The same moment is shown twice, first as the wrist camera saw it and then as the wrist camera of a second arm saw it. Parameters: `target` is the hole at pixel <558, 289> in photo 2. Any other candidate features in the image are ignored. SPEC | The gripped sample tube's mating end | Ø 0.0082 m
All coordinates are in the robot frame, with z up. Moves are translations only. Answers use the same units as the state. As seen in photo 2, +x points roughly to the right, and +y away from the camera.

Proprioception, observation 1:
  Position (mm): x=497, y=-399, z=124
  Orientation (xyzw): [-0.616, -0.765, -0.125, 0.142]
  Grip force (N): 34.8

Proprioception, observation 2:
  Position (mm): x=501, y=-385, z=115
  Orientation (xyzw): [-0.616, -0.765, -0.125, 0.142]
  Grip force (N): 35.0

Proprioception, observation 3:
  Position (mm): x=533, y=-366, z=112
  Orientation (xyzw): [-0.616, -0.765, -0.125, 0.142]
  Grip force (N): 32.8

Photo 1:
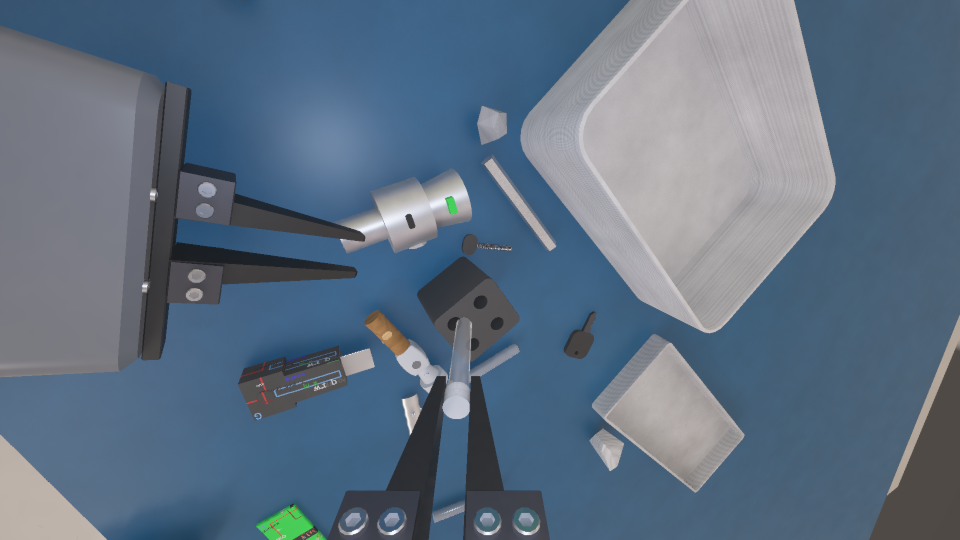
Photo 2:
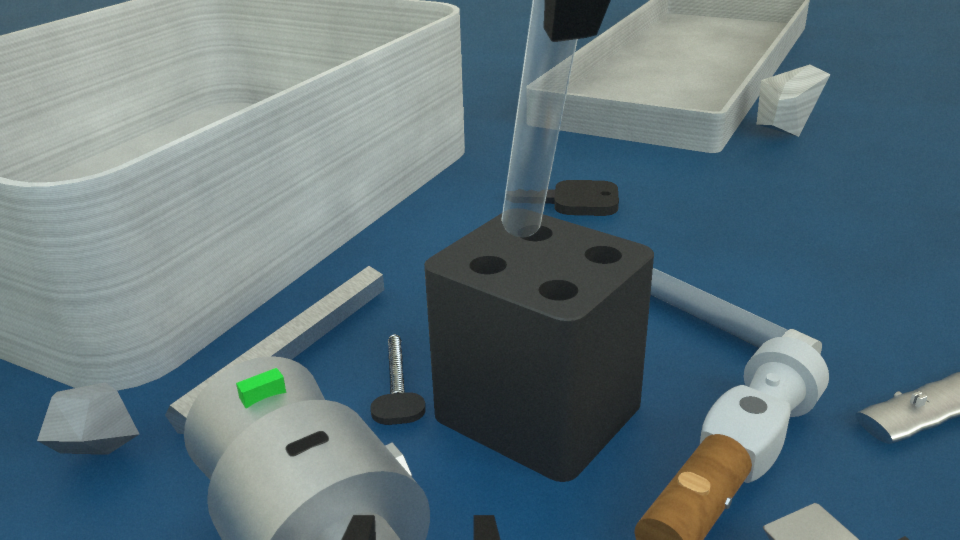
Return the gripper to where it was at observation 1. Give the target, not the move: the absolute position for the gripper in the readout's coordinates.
x=497, y=-399, z=124

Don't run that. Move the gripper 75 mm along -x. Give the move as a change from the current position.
x=-75, y=0, z=0
